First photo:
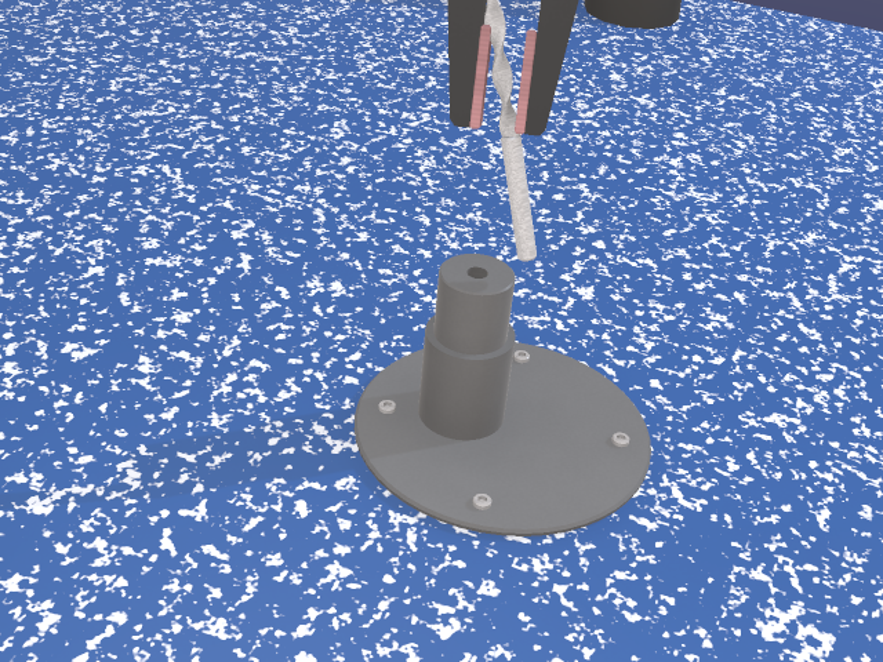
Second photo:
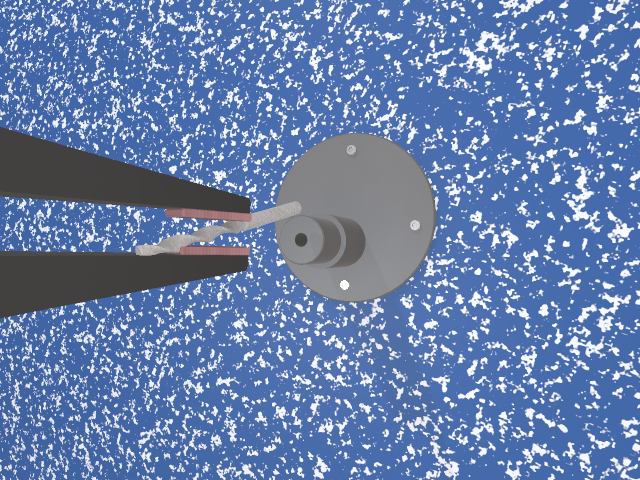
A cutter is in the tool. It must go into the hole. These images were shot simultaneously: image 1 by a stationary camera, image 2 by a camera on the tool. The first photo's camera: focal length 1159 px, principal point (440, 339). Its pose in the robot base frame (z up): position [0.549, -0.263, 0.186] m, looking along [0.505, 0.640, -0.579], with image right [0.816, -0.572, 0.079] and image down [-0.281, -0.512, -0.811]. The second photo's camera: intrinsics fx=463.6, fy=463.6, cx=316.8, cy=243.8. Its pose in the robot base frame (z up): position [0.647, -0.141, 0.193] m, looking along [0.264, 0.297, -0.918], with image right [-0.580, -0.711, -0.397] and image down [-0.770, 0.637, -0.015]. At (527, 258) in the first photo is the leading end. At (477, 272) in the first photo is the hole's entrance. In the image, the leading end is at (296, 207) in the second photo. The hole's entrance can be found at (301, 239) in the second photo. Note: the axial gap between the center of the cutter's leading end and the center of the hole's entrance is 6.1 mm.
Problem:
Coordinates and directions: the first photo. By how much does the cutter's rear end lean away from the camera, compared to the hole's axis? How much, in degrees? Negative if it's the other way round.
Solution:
9

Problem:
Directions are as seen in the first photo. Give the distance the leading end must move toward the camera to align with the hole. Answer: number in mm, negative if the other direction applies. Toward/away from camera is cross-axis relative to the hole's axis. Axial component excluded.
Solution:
-0.9

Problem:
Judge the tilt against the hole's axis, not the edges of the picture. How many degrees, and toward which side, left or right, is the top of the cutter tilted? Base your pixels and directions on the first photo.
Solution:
15 degrees, left

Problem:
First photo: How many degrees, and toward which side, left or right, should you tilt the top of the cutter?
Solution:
15 degrees, right

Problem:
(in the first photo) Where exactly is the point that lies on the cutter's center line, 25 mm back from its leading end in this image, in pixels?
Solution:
(512, 152)

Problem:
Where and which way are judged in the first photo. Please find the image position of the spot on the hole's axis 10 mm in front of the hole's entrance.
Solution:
(481, 235)

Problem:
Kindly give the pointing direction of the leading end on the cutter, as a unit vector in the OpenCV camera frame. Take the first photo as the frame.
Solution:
[0.16, 0.90, 0.41]

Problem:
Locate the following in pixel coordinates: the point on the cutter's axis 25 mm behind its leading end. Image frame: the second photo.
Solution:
(249, 221)

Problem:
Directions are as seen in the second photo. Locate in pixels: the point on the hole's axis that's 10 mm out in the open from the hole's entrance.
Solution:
(288, 239)

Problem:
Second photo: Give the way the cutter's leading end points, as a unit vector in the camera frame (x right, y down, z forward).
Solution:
[0.53, -0.24, 0.81]

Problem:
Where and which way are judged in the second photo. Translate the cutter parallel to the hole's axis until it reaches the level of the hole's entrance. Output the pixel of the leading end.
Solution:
(304, 209)

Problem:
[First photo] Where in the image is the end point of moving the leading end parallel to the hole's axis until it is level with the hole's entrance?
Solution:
(524, 280)

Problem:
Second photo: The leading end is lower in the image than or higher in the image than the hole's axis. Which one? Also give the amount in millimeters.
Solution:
11.0 mm higher

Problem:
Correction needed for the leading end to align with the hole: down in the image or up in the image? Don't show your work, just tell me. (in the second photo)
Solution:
Down

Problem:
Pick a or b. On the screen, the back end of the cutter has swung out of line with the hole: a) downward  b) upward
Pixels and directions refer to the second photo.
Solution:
a
